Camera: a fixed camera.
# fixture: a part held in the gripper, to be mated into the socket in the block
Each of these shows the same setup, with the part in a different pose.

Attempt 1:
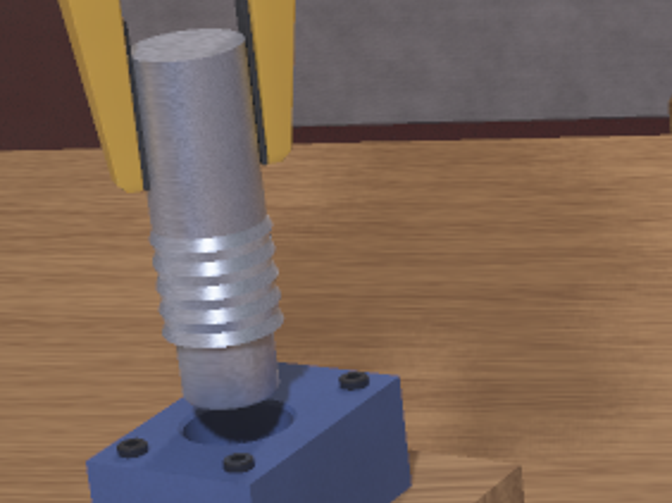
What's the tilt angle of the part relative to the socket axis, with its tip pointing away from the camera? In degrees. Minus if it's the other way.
0

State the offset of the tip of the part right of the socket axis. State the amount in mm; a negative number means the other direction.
-0.2

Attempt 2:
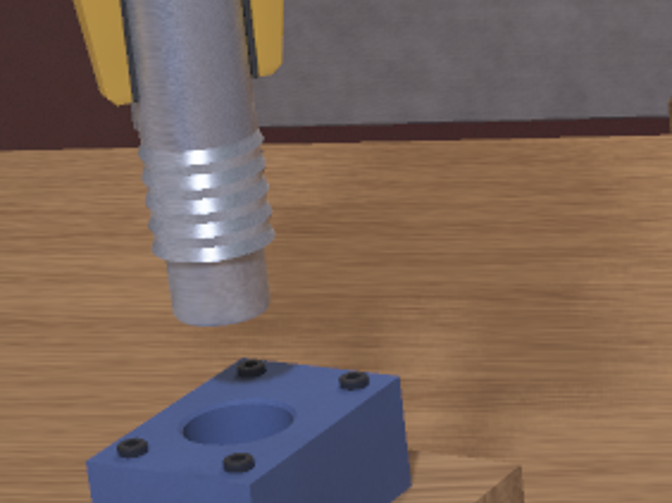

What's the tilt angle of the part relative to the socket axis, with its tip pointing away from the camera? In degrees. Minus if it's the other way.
0

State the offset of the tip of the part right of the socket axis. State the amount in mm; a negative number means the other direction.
0.0

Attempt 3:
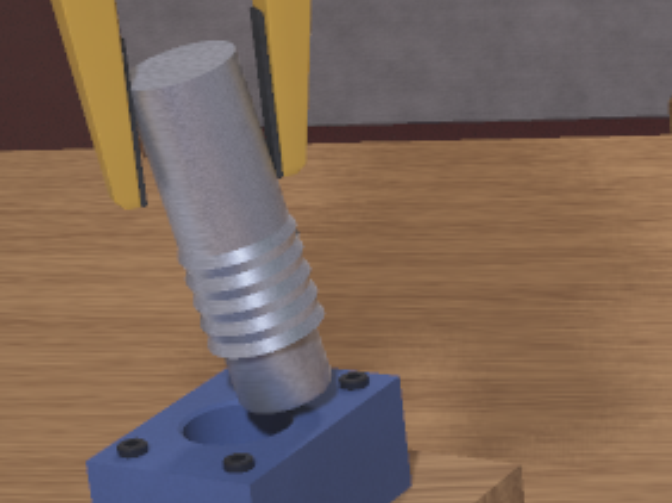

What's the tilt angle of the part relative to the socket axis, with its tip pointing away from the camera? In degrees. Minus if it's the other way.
3

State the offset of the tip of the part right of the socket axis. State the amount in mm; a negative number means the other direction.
8.6

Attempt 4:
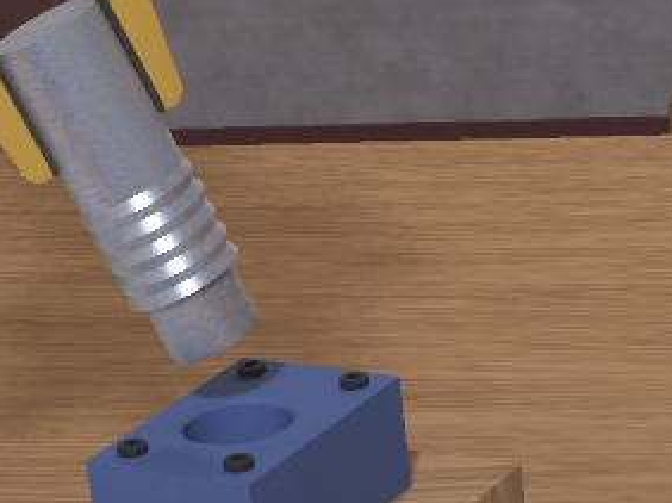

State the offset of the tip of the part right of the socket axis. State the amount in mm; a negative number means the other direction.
-1.6

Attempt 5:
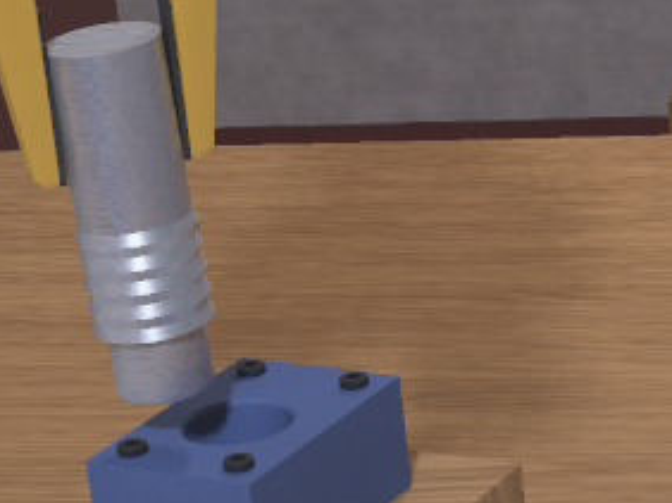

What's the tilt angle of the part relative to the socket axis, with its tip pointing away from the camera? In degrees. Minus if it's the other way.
1

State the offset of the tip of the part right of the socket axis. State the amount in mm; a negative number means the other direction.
-10.6
